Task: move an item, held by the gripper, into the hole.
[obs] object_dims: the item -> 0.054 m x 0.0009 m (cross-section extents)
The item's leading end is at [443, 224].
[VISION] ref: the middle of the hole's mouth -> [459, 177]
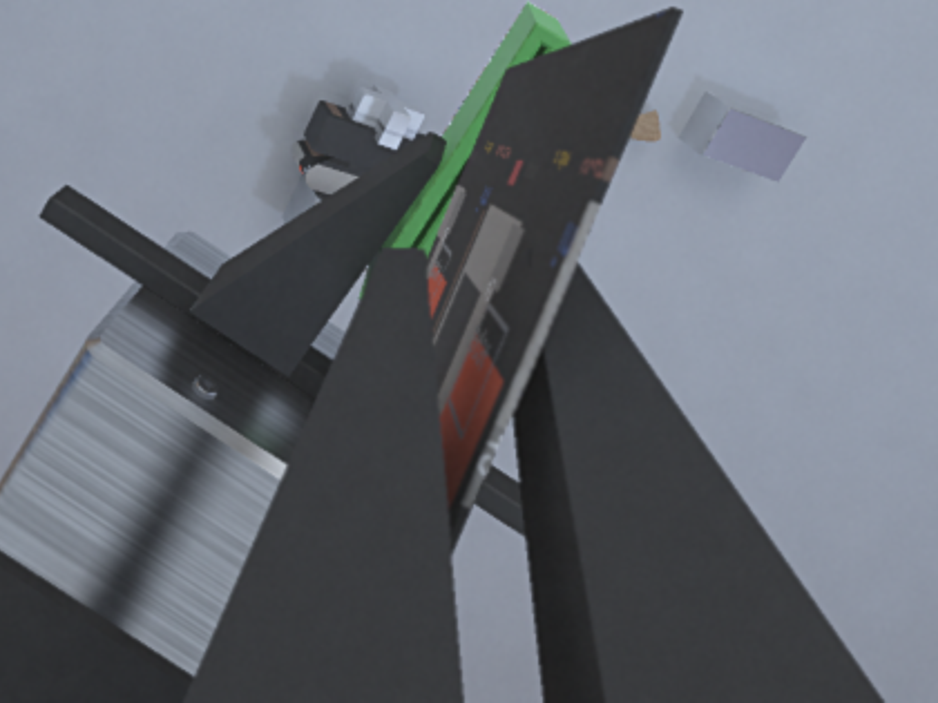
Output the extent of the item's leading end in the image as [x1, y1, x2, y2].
[380, 76, 507, 371]
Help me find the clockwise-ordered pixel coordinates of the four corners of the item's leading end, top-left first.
[502, 76], [507, 78], [385, 371], [380, 368]
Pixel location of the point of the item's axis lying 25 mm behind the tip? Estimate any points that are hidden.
[459, 242]
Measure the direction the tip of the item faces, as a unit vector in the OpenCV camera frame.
[0.03, -0.04, 1.00]
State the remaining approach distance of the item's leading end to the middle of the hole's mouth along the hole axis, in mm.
18 mm
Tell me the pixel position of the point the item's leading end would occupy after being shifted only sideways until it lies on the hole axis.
[457, 207]
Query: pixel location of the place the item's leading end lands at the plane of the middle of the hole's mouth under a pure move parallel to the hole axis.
[447, 193]
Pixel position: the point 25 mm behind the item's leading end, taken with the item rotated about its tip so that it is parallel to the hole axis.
[436, 280]
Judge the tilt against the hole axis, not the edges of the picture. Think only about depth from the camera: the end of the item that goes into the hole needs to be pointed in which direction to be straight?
Toward the camera
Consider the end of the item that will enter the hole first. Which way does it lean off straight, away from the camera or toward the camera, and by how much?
Away from the camera, 13°
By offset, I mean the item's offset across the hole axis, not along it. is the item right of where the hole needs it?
no
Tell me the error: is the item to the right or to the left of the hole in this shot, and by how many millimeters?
To the left, 2 millimeters
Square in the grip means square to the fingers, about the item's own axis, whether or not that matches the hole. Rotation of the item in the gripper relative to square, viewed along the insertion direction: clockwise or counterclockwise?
Clockwise
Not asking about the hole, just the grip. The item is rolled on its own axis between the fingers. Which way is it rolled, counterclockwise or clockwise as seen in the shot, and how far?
Clockwise, 22°
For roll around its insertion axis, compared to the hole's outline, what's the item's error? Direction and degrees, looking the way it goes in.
Counterclockwise 9°
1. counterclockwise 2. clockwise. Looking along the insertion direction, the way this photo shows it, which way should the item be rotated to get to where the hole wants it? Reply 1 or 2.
2
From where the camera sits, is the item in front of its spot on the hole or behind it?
behind
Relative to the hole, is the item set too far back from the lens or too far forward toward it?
Too far back from the lens, 3 mm.
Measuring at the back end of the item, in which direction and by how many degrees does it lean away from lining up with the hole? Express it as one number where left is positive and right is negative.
-6°
